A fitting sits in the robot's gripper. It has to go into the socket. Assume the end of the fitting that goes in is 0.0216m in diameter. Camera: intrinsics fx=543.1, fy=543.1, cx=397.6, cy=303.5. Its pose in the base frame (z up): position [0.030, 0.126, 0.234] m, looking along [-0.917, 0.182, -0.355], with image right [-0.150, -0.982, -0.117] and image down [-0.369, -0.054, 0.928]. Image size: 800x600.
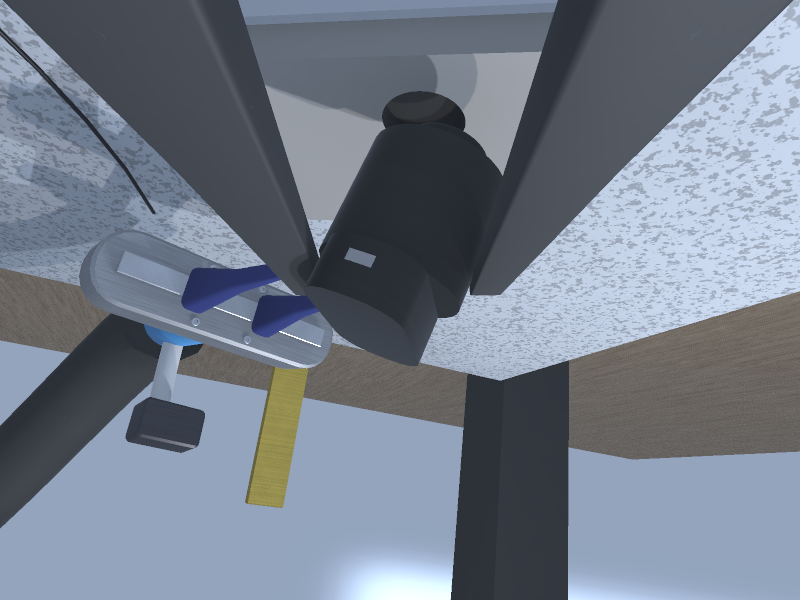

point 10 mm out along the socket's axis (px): (419, 152)
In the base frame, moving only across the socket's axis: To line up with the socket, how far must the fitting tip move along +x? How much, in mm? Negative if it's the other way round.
-5
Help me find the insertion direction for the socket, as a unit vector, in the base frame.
[0.00, 0.00, -1.00]
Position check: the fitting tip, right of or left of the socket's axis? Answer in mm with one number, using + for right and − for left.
7
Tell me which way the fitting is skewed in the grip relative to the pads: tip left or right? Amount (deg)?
23.1° right
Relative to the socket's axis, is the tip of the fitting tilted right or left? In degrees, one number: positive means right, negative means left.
16.4
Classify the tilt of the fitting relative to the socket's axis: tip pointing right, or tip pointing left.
right
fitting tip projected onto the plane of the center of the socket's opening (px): (453, 107)
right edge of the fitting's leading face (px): (487, 165)
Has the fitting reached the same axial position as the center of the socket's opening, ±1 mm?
no
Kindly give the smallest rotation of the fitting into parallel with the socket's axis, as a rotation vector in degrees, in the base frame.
[17, 1, 0]
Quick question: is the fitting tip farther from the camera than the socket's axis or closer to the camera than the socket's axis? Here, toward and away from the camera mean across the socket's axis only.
closer
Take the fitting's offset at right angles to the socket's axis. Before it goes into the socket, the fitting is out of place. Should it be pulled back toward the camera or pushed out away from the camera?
Pushed out
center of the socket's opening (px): (423, 121)
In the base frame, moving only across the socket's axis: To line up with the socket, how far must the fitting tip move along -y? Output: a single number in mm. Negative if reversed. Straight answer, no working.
-8
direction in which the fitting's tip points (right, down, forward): [0.39, -0.88, 0.28]
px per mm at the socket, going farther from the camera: 2.5
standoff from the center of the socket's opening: 14 mm
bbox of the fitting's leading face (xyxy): [410, 122, 487, 177]
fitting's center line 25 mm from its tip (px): (409, 235)
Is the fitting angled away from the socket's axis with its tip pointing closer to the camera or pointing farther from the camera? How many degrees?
3.3° closer
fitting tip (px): (448, 151)
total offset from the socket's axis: 10 mm
